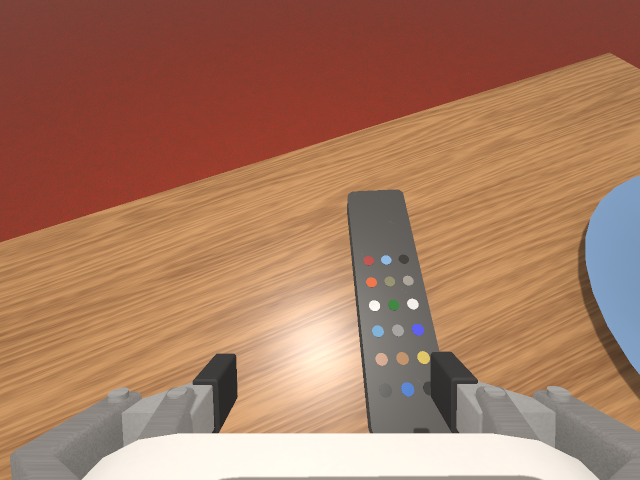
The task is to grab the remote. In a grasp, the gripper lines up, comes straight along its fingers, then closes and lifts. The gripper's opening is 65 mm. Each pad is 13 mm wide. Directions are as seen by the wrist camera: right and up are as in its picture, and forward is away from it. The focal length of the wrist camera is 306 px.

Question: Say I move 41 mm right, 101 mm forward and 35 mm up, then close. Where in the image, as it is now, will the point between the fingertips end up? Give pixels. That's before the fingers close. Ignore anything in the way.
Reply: (388, 256)

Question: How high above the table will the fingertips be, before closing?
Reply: 24 mm

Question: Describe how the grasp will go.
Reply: The fingers miss it, and close on air.

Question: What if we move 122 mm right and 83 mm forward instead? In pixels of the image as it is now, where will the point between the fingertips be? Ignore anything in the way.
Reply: (527, 314)

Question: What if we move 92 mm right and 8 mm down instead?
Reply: (607, 398)

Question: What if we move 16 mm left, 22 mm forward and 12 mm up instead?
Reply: (292, 322)

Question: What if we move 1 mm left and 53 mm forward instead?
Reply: (326, 329)

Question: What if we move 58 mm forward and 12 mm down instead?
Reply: (328, 348)

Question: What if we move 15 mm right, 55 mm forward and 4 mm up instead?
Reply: (357, 319)

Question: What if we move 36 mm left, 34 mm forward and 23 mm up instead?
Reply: (250, 289)
